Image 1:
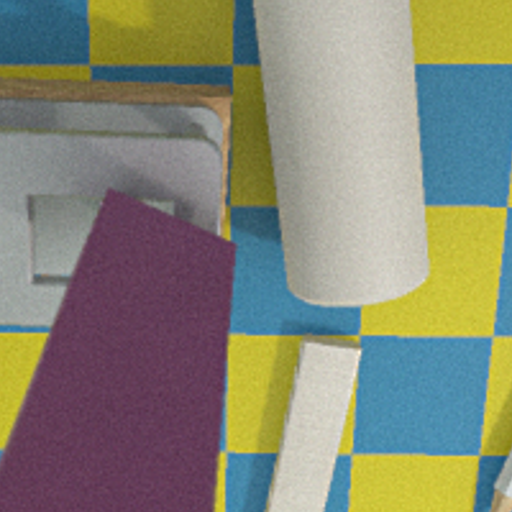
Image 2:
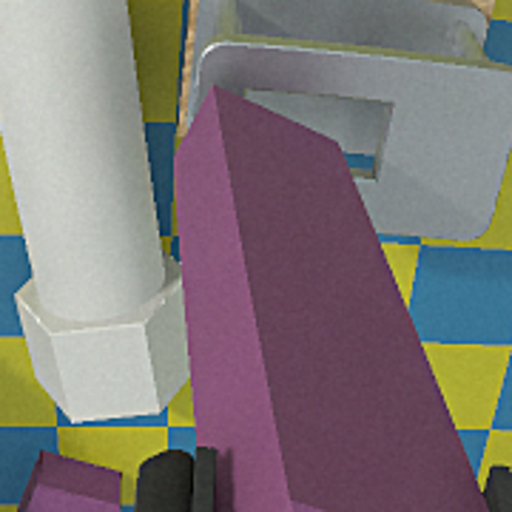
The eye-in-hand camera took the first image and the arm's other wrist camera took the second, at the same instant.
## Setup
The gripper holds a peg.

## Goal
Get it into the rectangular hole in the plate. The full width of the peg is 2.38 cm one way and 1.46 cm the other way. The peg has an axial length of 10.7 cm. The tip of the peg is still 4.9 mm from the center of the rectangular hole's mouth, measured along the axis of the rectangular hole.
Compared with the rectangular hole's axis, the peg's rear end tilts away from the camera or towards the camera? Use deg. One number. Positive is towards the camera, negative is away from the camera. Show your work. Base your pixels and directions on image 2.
Leading end at [255, 147]
50 mm back along its center line: [290, 291]
If it were straight, that would be at [271, 321]
The difference has a component of 26.1 px towards the camera
At about 6.15 px/mm, that's 26.1 / 6.15 = 4.2 mm
Its rear end leans asin(4.2 / 50) = 5° that way, so its leading end points away from the camera
Answer: 5

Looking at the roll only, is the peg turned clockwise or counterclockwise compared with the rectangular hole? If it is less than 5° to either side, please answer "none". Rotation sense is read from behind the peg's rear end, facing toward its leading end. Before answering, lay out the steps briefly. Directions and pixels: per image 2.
Across its leading end, its midline runs from [196, 121] to [312, 173]
Matched to the rectangular hole, that would run from [189, 144] to [320, 151]
So it's rolled about 22° clockwise
Answer: clockwise

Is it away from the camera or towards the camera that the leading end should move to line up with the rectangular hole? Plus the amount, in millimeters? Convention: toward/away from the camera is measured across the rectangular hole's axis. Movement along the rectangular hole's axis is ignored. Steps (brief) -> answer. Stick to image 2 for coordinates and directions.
Image 2: leading end at [255, 147], rectangular hole at [313, 137]
Image 1: leading end at [156, 250], rectangular hole at [100, 243]
Let g be the gap along the axis, d the offset away from image 2's camera, and s the offset to the right in image 2
s ≈ -10.0 mm
In image 2 it looks -0.1 mm out along the axis: 0.46 g + 0.89 d + 0.05 s = -0.1
In image 1 it looks -1.9 mm out along the axis: 0.29 g - 0.82 d + 0.5 s = -1.9
Solving: g = 4.9 mm, d = -2.1 mm
Answer: away, 2.1 mm

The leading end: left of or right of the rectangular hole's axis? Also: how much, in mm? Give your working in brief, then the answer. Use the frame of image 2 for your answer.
Leading end at [255, 147], rectangular hole at [313, 137]
Gap along the axis ≈ 4.9 mm
Pushed straight in, it lands at [254, 134]
Its miss has a component of 58.2 px left
Scale that way ≈ 5.8 px/mm
Offset = 58.2 / 5.8 = 10.0 mm
Answer: left, 10.0 mm

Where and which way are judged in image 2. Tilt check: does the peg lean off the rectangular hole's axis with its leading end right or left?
left
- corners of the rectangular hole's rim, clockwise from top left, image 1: [30, 197], [170, 203], [167, 287], [31, 281]
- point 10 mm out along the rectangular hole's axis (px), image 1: [94, 259]
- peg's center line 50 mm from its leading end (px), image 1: [124, 386]
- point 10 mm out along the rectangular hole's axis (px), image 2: [318, 164]
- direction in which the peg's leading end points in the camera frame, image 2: [-0.20, -0.63, 0.75]
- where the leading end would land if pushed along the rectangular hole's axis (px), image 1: [157, 242]
